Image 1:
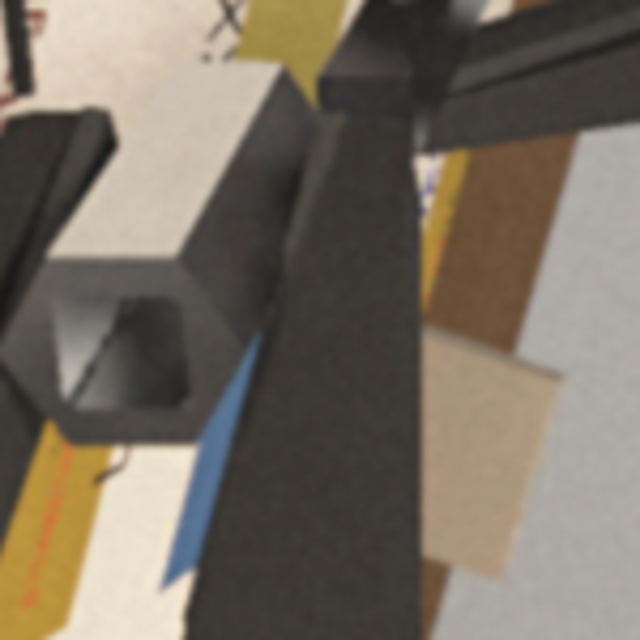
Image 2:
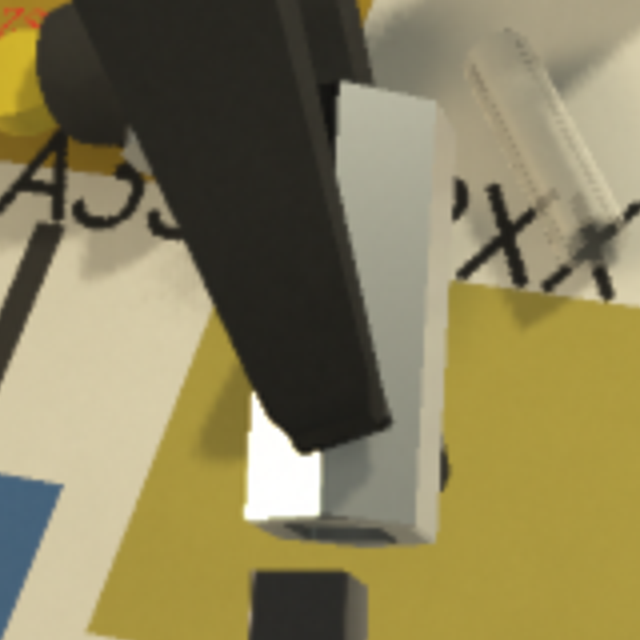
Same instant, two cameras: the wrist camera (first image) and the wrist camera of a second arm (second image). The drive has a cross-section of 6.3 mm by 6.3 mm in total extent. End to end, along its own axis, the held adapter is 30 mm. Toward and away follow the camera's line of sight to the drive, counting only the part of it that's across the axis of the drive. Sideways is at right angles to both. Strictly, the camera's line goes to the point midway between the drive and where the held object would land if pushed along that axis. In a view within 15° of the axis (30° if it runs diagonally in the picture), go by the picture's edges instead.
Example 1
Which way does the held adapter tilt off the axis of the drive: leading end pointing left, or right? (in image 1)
Left
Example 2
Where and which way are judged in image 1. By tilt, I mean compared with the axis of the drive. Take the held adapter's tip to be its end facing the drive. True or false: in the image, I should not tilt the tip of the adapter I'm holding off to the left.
True
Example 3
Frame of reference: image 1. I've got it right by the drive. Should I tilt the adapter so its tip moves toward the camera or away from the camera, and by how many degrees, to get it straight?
Tip toward the camera, 3°
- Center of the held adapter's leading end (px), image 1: (238, 143)
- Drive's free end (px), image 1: (365, 120)
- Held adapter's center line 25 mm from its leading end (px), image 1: (143, 314)
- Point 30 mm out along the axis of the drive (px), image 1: (253, 332)
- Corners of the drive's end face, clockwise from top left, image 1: (314, 75), (410, 77), (416, 164), (321, 162)
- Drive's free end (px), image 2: (310, 579)
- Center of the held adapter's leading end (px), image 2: (343, 534)
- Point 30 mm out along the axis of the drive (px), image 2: (328, 141)
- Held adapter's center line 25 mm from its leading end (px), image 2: (361, 180)
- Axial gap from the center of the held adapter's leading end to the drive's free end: 0.0046 m
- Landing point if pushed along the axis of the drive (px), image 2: (340, 599)
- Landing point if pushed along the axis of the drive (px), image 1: (256, 116)
